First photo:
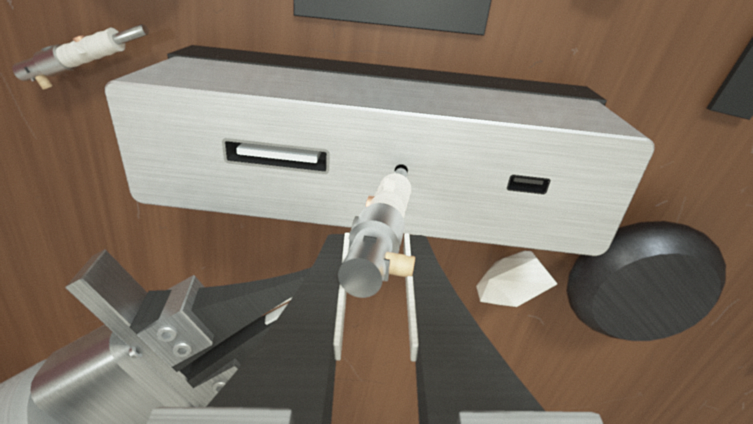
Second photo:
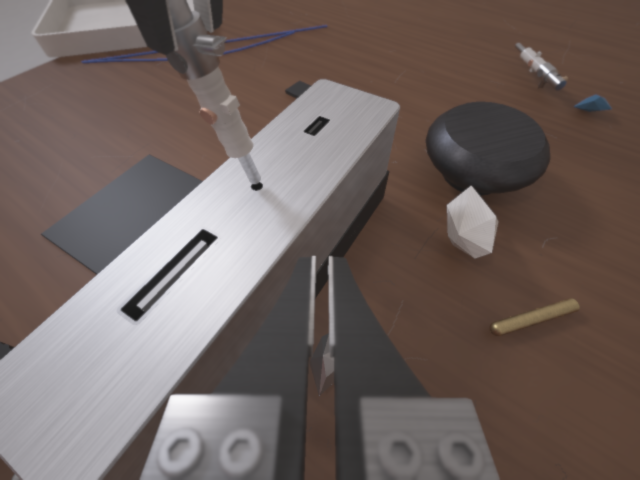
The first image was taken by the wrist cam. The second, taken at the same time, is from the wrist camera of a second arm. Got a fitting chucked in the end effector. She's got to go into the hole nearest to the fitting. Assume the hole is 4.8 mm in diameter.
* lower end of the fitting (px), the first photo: (400, 174)
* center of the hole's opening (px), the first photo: (401, 170)
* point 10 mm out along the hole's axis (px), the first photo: (400, 183)
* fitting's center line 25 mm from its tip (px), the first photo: (390, 200)
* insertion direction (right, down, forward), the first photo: [0.08, -0.51, 0.86]
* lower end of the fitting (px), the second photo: (255, 179)
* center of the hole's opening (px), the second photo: (256, 186)
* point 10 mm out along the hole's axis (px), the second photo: (252, 166)
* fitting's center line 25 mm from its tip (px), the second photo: (227, 123)
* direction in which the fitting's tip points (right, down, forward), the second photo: [0.19, 0.55, 0.81]
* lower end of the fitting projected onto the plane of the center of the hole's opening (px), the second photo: (257, 186)
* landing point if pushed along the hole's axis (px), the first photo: (401, 170)

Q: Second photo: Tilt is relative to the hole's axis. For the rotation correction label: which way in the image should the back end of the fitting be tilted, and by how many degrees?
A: Right, 10°

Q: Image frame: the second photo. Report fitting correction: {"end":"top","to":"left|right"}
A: {"end":"top","to":"right"}
